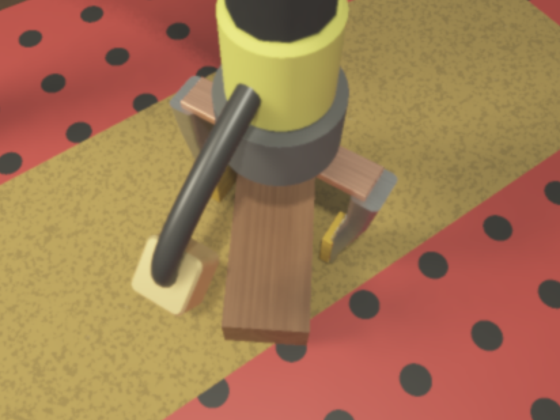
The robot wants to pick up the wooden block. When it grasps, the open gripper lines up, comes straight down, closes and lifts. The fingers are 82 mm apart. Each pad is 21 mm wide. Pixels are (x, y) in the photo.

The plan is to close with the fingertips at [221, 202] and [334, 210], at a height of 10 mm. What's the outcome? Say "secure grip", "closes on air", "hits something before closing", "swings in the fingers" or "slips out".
secure grip
